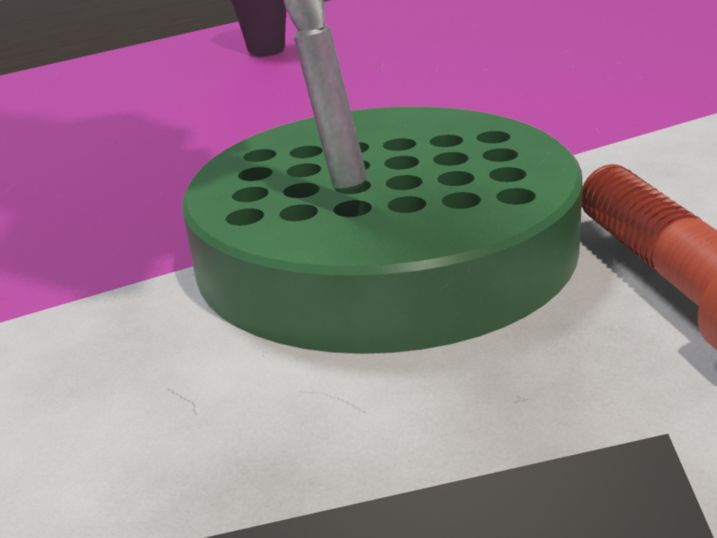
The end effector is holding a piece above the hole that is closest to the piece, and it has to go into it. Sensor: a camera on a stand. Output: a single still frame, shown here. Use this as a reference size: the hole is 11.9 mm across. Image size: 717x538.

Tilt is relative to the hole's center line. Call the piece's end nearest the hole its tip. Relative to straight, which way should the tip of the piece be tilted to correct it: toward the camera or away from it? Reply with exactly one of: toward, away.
away
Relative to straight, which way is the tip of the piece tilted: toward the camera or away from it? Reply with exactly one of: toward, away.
toward
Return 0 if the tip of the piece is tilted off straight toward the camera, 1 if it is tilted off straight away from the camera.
0
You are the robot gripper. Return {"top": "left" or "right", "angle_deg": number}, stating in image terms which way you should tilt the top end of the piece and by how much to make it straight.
{"top": "right", "angle_deg": 9}
